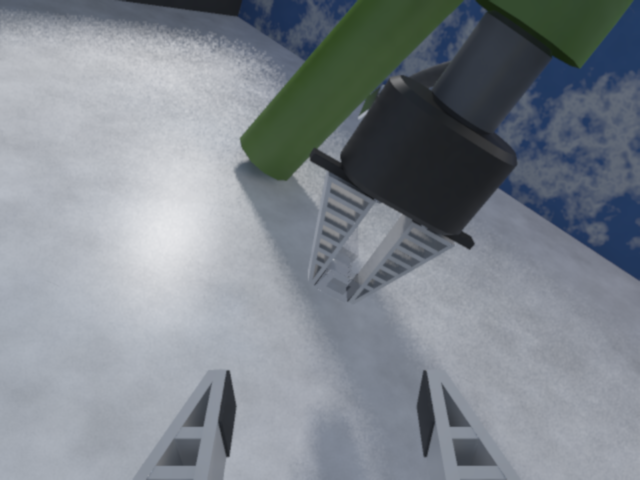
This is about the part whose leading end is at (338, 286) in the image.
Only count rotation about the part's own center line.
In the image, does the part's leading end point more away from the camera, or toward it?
Toward
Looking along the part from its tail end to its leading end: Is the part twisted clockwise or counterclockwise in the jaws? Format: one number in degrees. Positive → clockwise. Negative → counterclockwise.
-3
